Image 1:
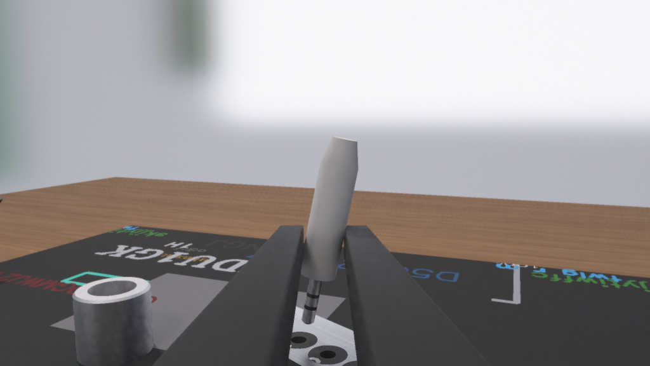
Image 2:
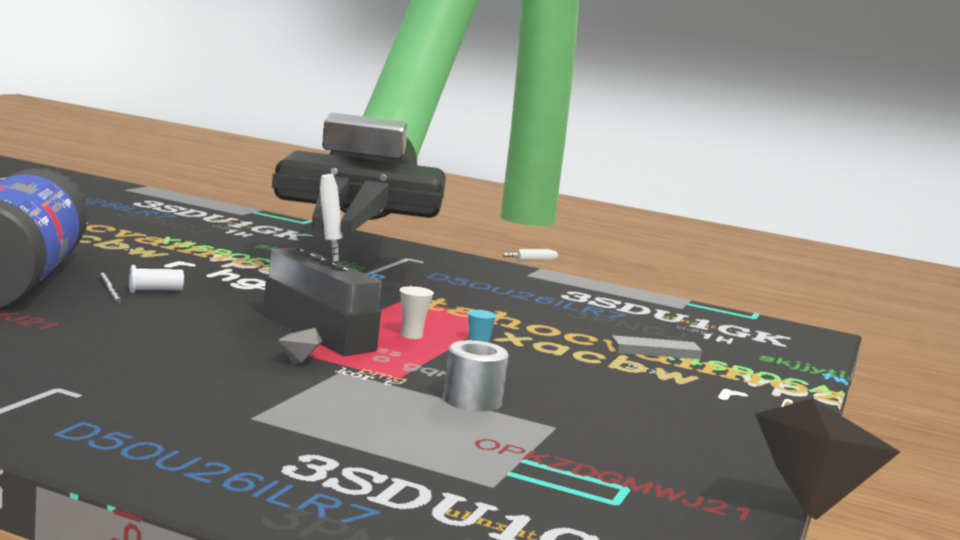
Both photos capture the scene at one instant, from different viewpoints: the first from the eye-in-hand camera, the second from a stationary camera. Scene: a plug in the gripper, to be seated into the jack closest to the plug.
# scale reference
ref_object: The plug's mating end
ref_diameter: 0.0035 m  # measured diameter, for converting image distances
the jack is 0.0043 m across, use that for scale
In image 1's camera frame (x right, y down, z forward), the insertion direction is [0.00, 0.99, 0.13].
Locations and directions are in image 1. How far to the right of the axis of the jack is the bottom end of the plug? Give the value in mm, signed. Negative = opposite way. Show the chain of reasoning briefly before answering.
Tip at (307, 322), jack at (298, 340)
Gap along the axis ≈ 4.7 mm
Pushed straight in, it lands at (307, 338)
Its miss has a component of 8.6 px right
Scale that way ≈ 3.65 px/mm
Offset = 8.6 / 3.65 = 2.4 mm
So: +2.4
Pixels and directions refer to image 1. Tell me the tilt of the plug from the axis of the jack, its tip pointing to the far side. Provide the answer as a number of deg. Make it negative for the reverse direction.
+1
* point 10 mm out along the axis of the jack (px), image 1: (298, 304)
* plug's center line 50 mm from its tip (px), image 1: (344, 142)
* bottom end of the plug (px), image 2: (336, 261)
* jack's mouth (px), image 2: (339, 269)
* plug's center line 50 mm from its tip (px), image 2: (327, 177)
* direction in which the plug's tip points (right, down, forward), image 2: [0.07, 0.97, 0.22]
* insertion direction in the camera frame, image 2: [-0.12, 0.97, 0.23]
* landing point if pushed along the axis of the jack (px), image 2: (335, 268)
